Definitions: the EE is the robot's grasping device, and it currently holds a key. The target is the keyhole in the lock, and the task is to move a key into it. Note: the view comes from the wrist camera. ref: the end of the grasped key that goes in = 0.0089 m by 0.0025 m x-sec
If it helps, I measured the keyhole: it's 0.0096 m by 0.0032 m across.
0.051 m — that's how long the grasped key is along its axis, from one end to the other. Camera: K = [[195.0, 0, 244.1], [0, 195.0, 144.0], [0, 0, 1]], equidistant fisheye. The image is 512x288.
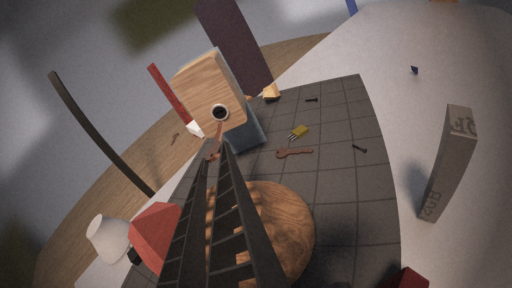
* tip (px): (221, 122)
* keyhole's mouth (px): (219, 112)
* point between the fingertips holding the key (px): (214, 151)
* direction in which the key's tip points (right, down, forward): [0.04, -0.66, 0.75]
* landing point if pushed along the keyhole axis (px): (222, 114)
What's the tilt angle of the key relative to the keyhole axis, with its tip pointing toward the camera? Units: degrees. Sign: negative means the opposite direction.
7
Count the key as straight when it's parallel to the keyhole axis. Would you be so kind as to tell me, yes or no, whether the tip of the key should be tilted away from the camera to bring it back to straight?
Yes
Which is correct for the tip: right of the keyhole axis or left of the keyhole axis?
right
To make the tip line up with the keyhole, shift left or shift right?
left
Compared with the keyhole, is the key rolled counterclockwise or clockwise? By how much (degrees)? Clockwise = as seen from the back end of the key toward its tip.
Unclear from this view: somewhere between 2° counterclockwise and 33° counterclockwise. A closer look or another angle would help.
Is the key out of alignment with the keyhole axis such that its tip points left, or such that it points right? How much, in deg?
right, 4°
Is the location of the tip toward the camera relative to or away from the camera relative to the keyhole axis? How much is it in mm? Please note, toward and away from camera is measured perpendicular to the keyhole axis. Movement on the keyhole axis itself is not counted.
away, 1.6 mm
